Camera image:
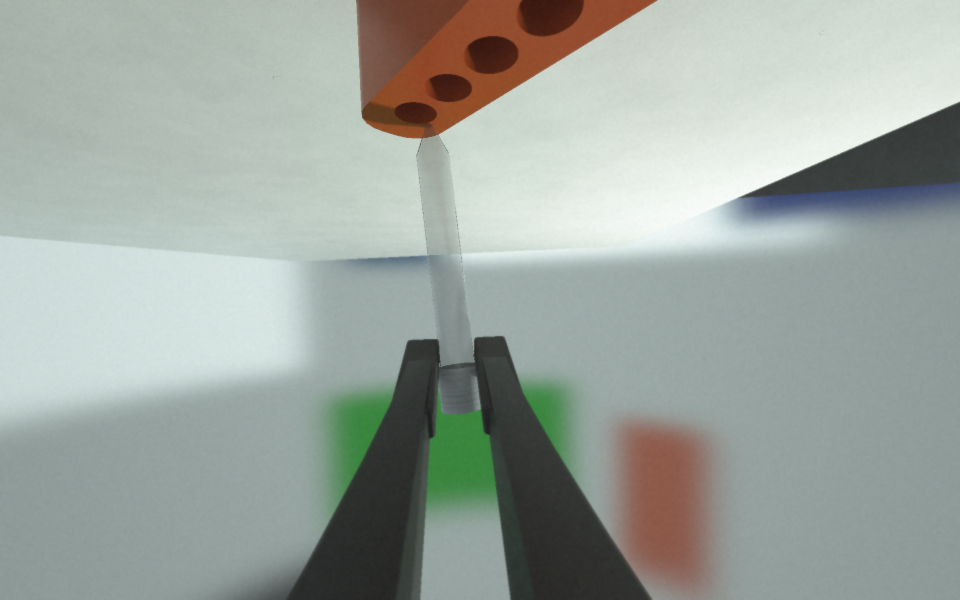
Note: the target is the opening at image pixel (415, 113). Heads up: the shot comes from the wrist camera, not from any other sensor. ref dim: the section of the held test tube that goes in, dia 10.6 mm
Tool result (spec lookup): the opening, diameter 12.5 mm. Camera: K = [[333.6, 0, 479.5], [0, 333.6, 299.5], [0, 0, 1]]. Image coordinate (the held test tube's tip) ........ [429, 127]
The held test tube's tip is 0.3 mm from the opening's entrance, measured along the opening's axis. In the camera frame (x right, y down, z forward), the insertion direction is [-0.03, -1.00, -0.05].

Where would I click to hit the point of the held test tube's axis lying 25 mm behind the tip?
[438, 203]

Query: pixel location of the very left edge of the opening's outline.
[394, 112]

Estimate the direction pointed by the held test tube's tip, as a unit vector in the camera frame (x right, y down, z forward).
[-0.12, -0.99, 0.06]

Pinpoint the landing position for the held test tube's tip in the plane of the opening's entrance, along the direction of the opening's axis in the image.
[429, 126]

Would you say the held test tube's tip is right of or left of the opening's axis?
right

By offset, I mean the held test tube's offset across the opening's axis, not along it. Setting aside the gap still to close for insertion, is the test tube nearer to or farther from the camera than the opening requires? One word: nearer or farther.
farther

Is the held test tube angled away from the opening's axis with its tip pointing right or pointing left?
left

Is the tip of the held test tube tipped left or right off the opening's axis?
left

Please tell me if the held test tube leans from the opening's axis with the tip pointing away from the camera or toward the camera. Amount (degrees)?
7 degrees away

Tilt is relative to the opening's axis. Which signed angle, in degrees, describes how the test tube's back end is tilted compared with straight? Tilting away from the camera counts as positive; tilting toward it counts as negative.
-7°
